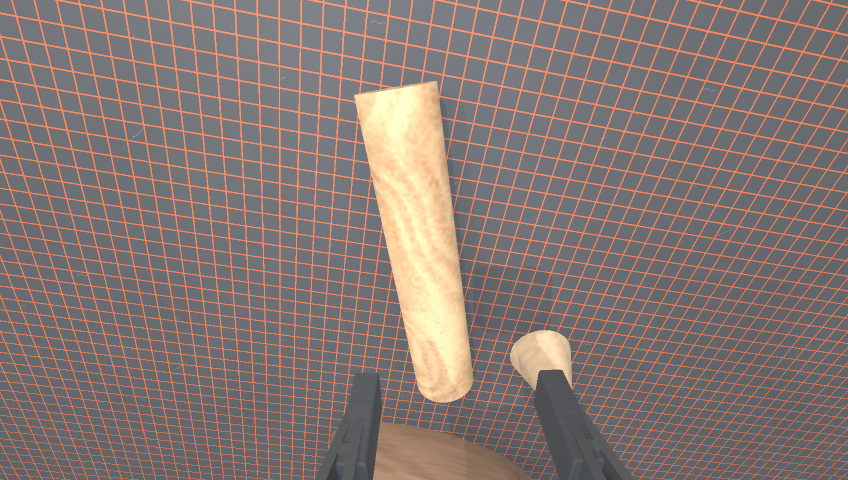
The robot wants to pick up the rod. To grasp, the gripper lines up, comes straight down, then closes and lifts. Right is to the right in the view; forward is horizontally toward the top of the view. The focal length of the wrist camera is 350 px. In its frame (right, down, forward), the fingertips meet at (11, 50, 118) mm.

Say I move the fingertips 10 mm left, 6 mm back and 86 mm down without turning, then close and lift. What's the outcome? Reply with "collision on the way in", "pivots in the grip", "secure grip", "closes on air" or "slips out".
slips out

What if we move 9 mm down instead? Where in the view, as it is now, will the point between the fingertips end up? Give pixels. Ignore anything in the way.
(455, 367)

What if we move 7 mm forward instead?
(458, 371)

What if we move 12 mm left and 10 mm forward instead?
(421, 365)

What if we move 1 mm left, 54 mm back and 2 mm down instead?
(450, 478)

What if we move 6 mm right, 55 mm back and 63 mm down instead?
(454, 367)

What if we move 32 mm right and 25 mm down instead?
(532, 336)
